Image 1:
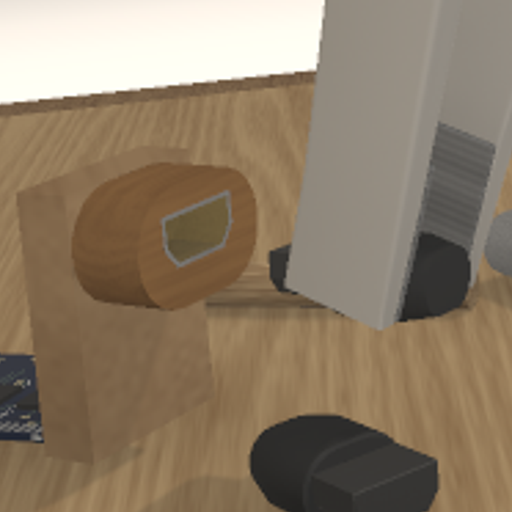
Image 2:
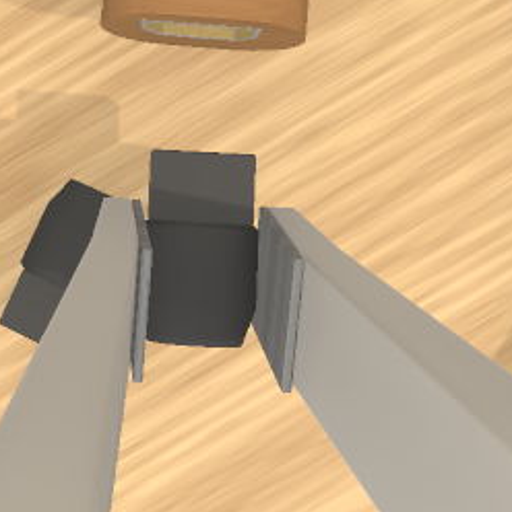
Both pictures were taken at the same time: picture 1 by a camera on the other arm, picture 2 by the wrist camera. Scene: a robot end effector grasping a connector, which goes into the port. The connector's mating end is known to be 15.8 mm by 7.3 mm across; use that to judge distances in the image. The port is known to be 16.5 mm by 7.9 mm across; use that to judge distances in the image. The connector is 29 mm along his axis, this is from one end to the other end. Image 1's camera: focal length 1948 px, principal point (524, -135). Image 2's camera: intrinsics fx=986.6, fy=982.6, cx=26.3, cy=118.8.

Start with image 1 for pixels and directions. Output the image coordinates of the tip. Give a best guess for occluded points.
(295, 262)
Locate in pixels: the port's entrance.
(198, 230)
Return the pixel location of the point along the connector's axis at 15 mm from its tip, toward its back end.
(371, 271)
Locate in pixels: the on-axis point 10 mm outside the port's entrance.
(244, 234)
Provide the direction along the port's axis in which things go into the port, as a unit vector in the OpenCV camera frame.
[-0.86, 0.03, 0.51]
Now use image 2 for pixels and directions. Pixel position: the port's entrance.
(199, 31)
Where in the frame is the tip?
(201, 153)
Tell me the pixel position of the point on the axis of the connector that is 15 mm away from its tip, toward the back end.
(197, 248)
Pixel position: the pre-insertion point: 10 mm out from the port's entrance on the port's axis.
(193, 94)
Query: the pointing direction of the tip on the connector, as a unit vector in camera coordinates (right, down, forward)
[0.06, -0.99, 0.09]
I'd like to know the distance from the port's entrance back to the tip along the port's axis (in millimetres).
18.5
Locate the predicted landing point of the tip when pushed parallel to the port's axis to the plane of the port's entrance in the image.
(211, 39)
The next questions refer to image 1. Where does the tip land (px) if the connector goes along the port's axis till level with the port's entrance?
(209, 254)
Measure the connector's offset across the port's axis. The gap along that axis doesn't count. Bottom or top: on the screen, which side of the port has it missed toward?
bottom
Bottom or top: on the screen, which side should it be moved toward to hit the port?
top
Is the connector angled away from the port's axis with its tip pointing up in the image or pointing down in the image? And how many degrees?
1 degree up
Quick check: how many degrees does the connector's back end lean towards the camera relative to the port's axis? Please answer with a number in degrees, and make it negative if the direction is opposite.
-3
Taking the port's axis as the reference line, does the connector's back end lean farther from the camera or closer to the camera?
Farther
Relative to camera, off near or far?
Far
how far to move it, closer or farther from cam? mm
closer, 3.6 mm
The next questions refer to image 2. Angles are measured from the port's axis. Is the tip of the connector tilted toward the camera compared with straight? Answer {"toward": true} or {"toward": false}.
{"toward": true}
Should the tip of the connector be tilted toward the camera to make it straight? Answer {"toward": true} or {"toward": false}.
{"toward": false}
